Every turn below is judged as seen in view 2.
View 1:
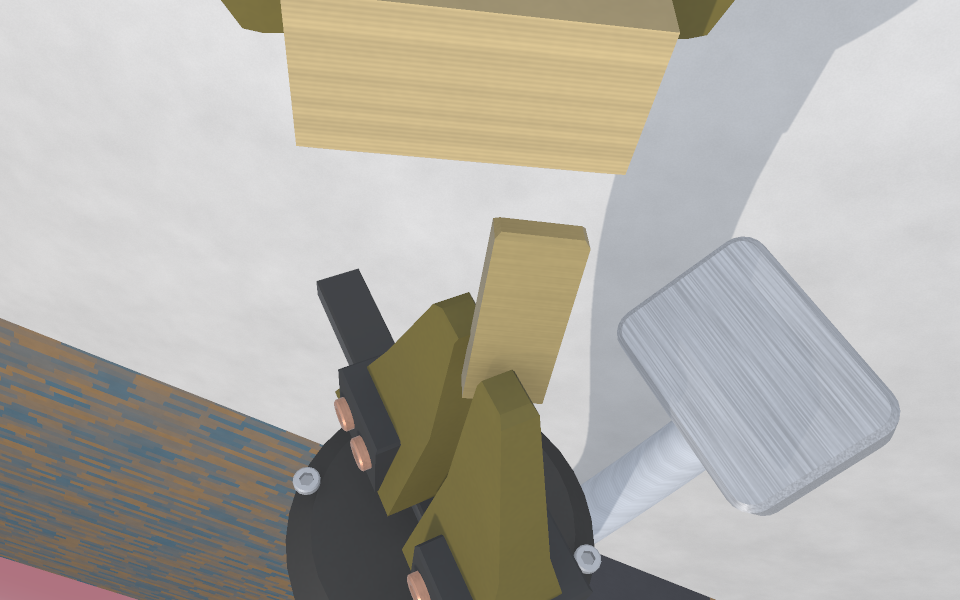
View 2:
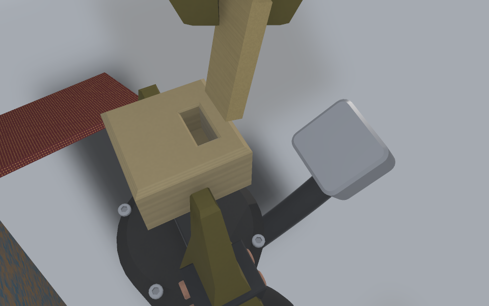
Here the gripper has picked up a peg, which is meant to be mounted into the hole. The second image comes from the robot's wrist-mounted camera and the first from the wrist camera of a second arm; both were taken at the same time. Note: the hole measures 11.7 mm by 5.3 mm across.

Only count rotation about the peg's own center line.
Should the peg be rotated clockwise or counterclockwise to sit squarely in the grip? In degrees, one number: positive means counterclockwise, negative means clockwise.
-27
